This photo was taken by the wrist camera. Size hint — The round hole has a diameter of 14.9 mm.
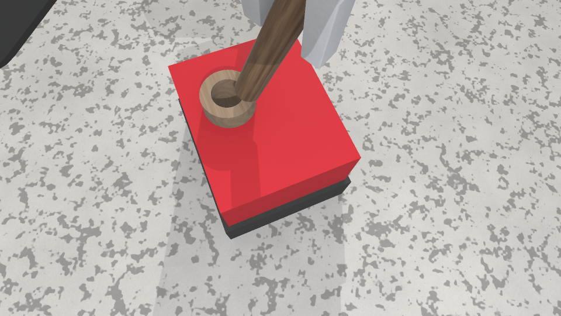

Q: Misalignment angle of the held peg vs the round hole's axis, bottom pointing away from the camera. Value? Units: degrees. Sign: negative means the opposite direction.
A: 8
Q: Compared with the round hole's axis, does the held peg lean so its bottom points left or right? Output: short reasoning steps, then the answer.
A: Bottom at (247, 90)
50 mm back along its center line: (287, 18)
If it were straight, that would be at (238, 1)
The difference has a component of 46.0 px right
At about 3.2 px/mm, that's 46.0 / 3.2 = 14.4 mm
Its top leans asin(14.4 / 50) = 17° that way, so its bottom points left
Answer: Left
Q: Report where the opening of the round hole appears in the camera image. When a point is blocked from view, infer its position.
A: (227, 93)
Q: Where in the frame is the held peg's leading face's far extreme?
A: (246, 79)
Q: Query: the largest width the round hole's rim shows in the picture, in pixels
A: 33 px
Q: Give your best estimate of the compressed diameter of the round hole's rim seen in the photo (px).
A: 28 px
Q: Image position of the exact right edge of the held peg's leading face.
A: (258, 90)
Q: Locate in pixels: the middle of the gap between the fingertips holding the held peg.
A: (289, 32)
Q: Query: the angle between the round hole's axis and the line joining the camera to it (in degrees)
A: 33 deg
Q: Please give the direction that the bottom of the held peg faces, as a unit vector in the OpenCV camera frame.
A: [-0.34, 0.27, 0.90]
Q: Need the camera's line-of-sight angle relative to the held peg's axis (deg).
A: 31 deg
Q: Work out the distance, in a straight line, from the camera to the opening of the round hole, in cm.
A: 15.4 cm
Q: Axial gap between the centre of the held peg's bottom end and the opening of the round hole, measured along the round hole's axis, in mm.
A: 1.8 mm
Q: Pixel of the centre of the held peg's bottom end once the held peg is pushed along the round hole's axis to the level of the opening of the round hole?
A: (247, 92)
